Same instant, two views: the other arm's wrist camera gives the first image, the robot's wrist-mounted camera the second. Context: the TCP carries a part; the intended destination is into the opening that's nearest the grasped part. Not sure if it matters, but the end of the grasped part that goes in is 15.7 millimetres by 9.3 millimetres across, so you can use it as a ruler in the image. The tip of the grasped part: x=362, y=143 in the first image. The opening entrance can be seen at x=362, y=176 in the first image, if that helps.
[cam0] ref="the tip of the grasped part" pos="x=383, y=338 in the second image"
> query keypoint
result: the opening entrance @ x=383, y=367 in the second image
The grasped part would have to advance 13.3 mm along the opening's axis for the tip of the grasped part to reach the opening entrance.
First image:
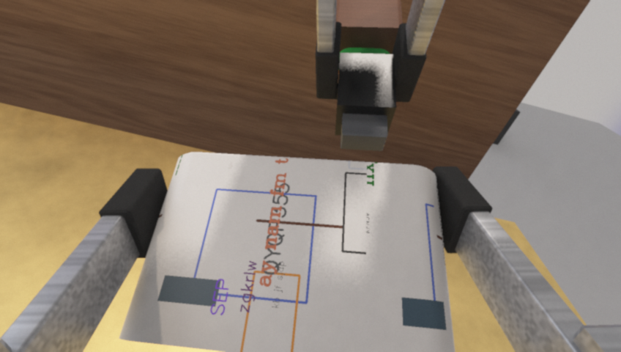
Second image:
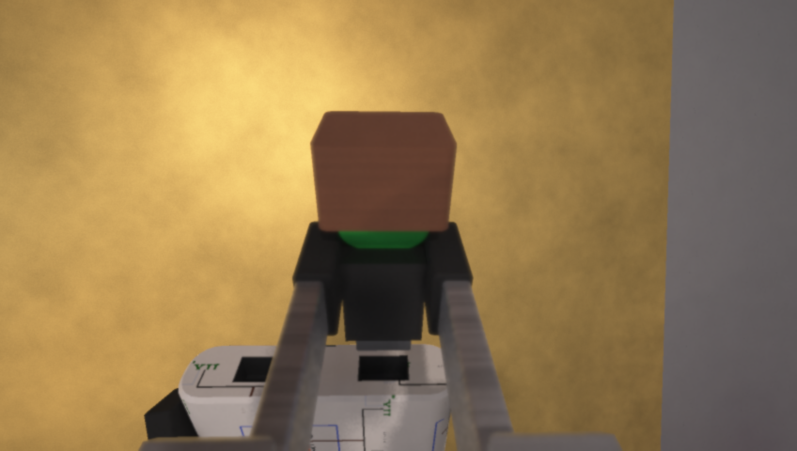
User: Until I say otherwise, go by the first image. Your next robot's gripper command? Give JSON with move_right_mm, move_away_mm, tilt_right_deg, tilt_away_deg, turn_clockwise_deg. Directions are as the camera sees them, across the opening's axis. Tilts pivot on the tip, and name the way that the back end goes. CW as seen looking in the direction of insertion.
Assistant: {"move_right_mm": 0.0, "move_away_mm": 0.0, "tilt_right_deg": 0, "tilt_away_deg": 0, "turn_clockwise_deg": 0}
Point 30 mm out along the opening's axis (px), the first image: x=363, y=106
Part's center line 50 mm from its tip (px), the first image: x=364, y=46
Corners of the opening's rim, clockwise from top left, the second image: x=359, y=355, x=407, y=355, x=409, y=380, x=357, y=381
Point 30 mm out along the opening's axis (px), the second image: x=383, y=297
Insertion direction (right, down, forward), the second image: [-0.02, 0.85, 0.53]
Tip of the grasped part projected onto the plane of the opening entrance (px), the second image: x=383, y=367
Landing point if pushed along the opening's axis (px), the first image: x=362, y=176
